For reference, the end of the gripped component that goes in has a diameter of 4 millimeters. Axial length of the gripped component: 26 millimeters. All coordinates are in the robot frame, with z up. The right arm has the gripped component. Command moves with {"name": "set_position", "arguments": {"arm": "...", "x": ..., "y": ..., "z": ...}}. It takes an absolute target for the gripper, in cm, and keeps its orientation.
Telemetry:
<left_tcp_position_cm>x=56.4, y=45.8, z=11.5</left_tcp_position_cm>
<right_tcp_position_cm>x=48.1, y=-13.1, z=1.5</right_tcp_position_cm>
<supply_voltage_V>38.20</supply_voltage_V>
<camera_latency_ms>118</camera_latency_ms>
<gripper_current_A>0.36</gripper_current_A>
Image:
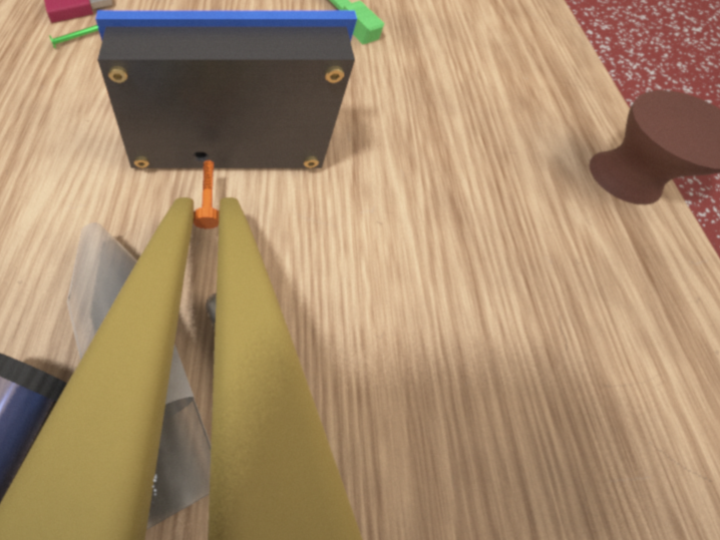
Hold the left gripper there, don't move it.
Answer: {"name": "set_position", "arguments": {"arm": "left", "x": 56.4, "y": 45.8, "z": 11.5}}
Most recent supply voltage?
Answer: 38.20 V
